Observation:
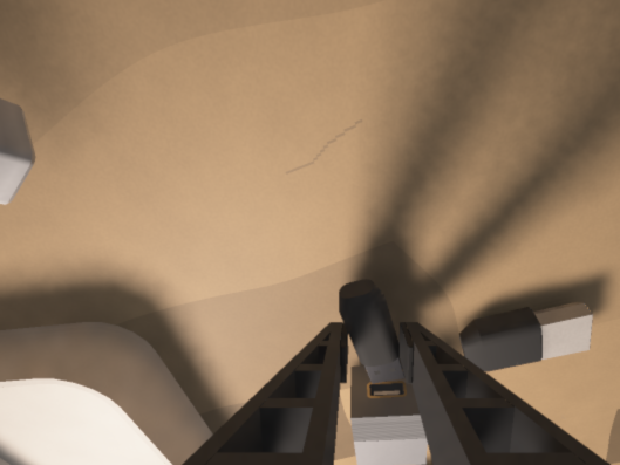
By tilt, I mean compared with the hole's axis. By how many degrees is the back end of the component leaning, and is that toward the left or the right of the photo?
12°, toward the left.
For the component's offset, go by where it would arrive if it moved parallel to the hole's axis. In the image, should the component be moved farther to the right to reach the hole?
No
